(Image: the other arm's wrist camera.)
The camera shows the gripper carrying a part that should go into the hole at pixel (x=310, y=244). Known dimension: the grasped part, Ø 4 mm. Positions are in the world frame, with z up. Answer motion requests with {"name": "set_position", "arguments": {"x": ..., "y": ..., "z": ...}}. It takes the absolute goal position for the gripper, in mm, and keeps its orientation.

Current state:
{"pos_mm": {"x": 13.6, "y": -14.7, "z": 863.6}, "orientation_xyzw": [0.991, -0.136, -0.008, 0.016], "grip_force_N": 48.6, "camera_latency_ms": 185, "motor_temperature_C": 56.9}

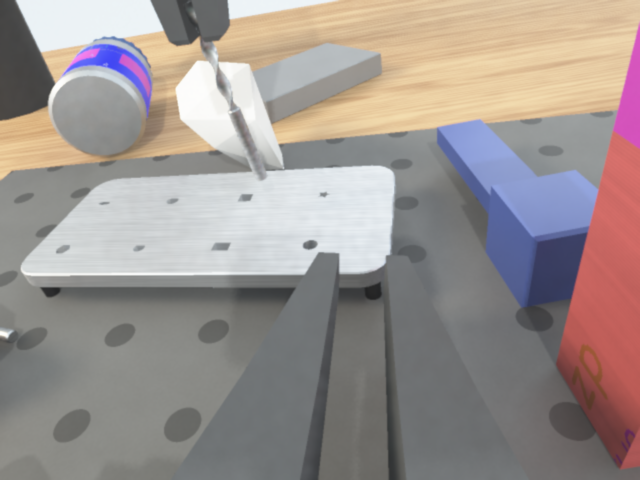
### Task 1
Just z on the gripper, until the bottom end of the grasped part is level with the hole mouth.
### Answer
{"name": "set_position", "arguments": {"x": 13.6, "y": -14.7, "z": 850.5}}
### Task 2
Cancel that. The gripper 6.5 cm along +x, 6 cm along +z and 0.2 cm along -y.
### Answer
{"name": "set_position", "arguments": {"x": 78.6, "y": -16.7, "z": 923.6}}
